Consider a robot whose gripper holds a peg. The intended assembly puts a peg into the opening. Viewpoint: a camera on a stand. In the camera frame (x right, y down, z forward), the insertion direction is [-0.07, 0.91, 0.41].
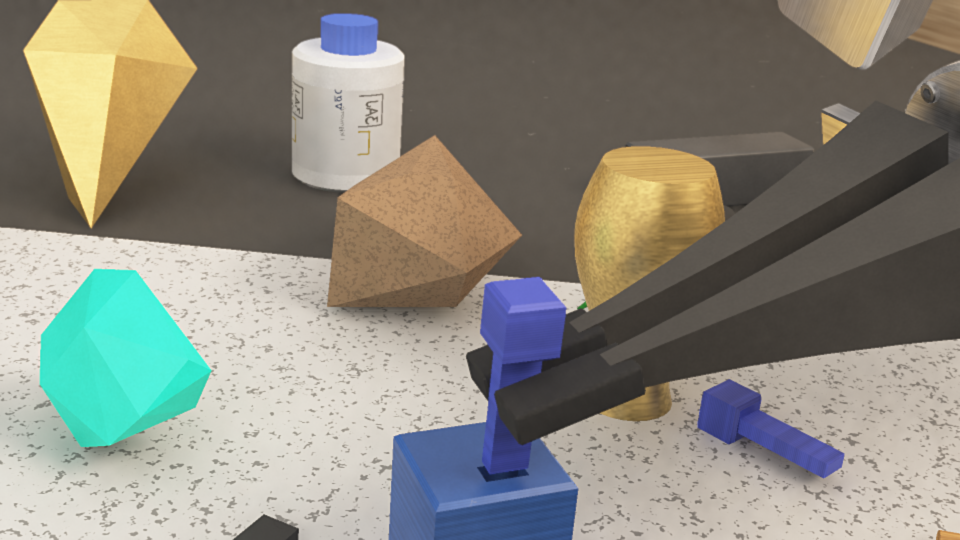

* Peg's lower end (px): (504, 466)
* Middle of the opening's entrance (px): (503, 471)
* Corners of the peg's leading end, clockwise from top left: (481, 462), (519, 456), (528, 469), (489, 475)
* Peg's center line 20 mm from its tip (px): (514, 383)
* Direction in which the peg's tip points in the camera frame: [-0.09, 0.89, 0.44]
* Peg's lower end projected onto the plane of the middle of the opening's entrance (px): (503, 475)

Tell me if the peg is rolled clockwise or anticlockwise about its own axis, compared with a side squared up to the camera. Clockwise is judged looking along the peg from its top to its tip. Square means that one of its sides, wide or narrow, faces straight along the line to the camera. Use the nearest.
Anticlockwise

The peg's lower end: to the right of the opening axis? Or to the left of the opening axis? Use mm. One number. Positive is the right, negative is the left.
0.3

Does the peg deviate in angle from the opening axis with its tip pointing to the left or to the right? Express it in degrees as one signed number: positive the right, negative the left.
-1.2

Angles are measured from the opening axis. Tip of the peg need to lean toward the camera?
Yes

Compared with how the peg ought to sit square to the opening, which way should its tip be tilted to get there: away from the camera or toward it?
Toward it

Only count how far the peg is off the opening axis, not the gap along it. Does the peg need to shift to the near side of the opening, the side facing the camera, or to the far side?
far

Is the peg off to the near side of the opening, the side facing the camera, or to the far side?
near
